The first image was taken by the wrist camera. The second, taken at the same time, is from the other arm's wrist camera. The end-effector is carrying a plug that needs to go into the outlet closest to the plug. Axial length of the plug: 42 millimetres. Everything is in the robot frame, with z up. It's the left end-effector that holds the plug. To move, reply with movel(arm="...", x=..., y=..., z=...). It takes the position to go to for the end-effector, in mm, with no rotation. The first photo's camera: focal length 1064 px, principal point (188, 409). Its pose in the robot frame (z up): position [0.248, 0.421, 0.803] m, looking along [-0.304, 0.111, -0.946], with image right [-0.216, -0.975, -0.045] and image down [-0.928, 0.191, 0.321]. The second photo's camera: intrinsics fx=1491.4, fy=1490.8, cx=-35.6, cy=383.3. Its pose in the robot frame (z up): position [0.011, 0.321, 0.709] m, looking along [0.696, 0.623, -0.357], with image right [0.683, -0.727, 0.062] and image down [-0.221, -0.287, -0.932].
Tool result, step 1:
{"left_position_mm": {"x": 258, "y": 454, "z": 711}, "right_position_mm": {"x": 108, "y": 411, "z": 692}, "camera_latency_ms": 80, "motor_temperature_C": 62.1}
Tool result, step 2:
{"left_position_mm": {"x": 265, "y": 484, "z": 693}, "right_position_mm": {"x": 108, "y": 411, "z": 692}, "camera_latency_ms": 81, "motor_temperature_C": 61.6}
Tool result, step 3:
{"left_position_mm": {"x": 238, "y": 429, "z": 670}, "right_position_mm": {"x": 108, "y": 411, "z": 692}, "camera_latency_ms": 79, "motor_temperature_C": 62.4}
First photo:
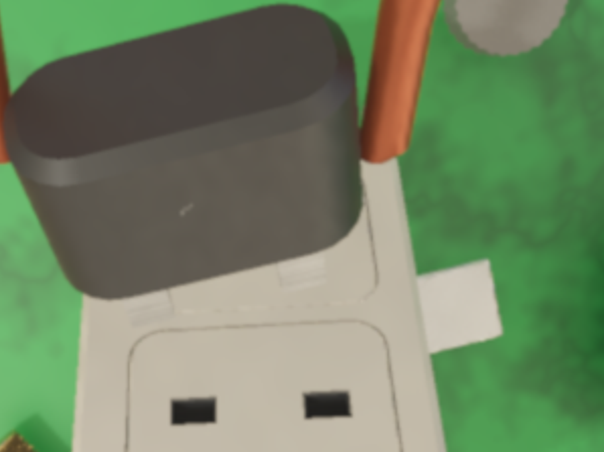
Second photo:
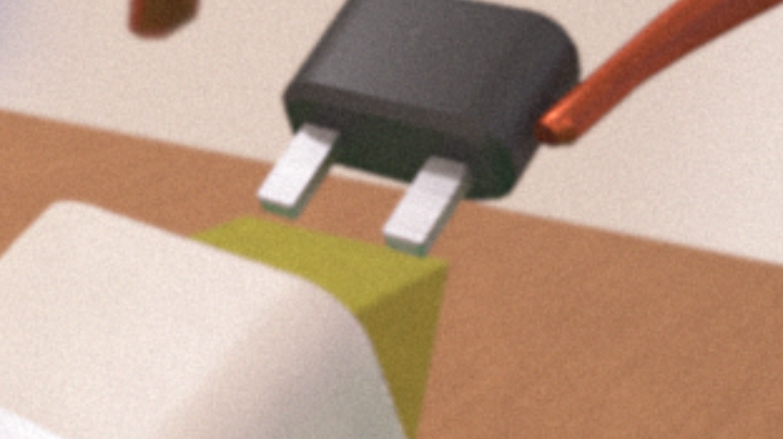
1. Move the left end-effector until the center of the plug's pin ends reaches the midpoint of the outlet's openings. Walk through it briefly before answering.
Now at {"x": 238, "y": 429, "z": 670}
Move by {"x": -23, "y": -1, "z": -16}
x: 238 - 23 = 215
y: 429 - 1 = 428
z: 670 - 16 = 654
So: movel(arm="left", x=215, y=428, z=654)
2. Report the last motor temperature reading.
62.4 C
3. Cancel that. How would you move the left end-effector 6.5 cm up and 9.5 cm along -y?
movel(arm="left", x=238, y=334, z=735)
